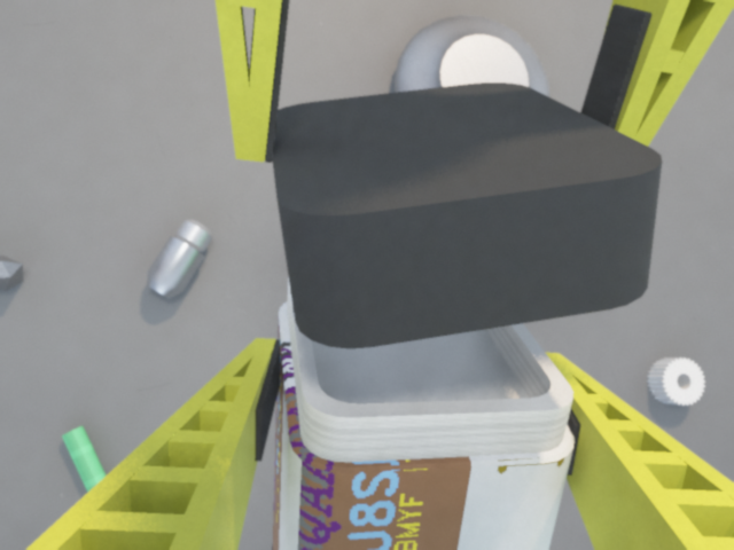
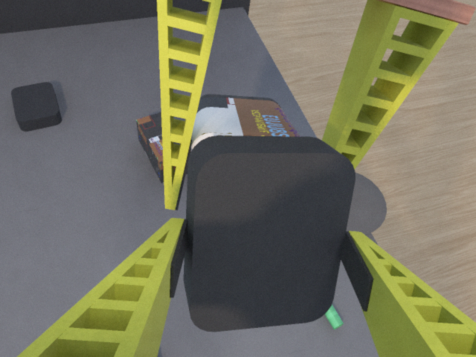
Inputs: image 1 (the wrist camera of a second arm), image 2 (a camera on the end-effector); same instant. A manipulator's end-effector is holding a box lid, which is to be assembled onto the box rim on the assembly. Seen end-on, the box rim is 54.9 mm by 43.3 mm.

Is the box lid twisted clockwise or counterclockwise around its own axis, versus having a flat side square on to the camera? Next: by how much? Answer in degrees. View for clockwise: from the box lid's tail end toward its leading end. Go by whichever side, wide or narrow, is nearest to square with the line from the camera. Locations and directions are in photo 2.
32° clockwise
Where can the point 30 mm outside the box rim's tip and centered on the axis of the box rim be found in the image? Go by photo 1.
(430, 166)
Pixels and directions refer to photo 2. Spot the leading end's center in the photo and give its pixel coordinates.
(256, 220)
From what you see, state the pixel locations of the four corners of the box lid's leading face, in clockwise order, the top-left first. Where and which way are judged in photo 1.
(279, 195), (511, 165), (674, 300), (300, 360)
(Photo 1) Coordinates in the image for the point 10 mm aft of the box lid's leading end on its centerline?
(431, 178)
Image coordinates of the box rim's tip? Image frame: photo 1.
(412, 324)
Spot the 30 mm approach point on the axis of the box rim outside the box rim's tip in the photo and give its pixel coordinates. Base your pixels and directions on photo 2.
(256, 256)
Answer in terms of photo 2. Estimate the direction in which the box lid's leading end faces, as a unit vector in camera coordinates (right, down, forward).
[-0.23, -0.35, 0.91]
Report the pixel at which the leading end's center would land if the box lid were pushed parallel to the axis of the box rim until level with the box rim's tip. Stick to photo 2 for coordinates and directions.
(250, 195)
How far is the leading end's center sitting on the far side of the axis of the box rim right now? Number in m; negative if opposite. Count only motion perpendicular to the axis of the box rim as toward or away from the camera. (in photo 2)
-0.0076
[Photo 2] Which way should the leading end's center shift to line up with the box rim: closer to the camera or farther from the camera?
farther
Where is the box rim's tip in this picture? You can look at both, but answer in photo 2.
(247, 214)
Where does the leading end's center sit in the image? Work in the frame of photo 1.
(433, 236)
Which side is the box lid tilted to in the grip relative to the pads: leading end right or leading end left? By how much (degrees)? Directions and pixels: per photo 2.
14° left
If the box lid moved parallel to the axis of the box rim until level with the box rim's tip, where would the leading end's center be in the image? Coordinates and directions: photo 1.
(420, 346)
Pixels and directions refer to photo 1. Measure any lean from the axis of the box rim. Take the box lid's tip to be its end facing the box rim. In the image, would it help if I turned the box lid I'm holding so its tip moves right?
No
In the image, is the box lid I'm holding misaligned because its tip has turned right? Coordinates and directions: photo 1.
Yes
